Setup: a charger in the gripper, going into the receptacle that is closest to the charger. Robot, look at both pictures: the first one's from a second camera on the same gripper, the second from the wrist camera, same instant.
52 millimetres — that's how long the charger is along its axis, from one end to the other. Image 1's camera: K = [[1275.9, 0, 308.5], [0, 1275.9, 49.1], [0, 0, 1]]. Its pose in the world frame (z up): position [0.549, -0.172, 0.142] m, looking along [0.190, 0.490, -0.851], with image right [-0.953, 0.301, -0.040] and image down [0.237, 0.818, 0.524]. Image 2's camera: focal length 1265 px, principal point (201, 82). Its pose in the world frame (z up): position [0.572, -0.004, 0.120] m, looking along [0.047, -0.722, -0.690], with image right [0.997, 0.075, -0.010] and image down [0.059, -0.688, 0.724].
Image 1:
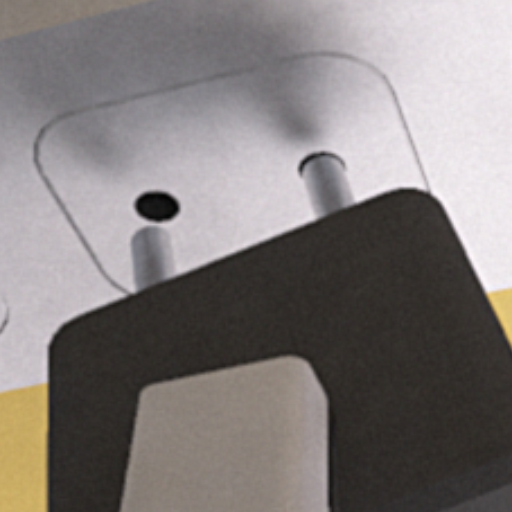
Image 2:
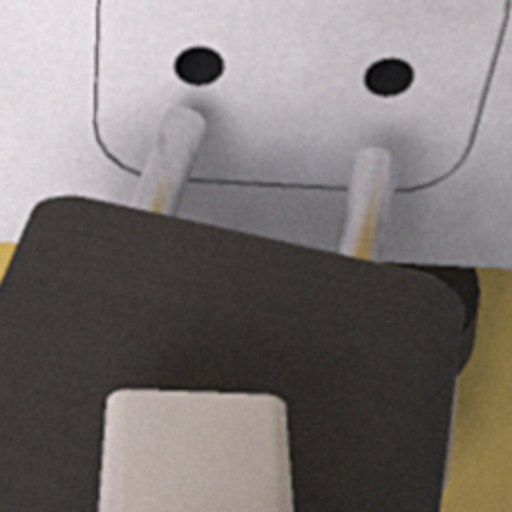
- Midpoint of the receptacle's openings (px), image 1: (238, 188)
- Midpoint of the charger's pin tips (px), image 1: (236, 205)
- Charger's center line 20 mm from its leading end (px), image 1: (265, 330)
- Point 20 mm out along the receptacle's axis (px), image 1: (229, 335)
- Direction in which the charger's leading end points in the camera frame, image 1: [-0.18, -0.45, 0.88]
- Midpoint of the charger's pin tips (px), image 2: (280, 138)
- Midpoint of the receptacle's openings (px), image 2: (294, 71)
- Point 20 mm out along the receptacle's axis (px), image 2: (307, 213)
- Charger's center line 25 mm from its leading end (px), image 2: (221, 354)
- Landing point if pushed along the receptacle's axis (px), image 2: (277, 97)
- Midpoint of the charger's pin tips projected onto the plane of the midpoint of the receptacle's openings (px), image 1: (239, 163)
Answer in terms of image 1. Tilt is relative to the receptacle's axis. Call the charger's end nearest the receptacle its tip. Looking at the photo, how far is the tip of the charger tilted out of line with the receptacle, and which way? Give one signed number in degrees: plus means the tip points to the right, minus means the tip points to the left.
-9°
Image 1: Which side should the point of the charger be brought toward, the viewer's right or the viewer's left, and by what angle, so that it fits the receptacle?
The viewer's right, 9°
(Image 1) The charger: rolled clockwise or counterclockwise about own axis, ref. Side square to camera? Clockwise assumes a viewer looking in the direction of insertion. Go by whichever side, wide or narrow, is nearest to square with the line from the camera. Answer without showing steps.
Counterclockwise
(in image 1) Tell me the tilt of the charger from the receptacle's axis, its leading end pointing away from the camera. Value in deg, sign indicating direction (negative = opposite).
+12
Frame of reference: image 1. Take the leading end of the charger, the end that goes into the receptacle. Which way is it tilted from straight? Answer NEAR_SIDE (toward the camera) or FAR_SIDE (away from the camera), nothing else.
FAR_SIDE
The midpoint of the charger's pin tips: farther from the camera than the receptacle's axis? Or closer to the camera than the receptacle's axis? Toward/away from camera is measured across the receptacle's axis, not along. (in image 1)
Closer
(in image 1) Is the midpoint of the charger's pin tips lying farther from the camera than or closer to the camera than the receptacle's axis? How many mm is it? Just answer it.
Closer, 4 mm
